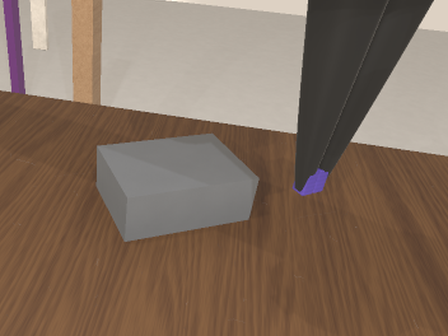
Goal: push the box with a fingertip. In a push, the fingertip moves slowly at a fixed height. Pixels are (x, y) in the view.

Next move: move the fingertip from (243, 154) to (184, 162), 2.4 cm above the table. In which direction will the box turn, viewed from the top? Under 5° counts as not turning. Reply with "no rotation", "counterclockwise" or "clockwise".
counterclockwise
